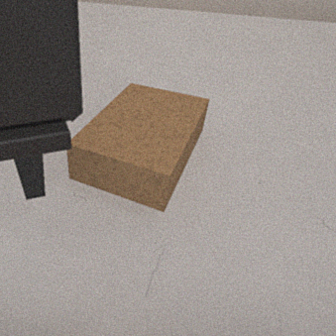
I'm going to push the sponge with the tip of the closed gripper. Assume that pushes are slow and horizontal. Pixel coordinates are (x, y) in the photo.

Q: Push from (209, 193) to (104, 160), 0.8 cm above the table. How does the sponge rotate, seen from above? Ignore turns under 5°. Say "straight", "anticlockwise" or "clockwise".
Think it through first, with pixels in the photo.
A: In the photo, it goes mostly left.
The center of mass is at (144, 135). Projected to the push's height, it's at (143, 142).
The push's line passes below the center of mass.
Pushing left, below the center of mass, turns it clockwise.
Answer: clockwise
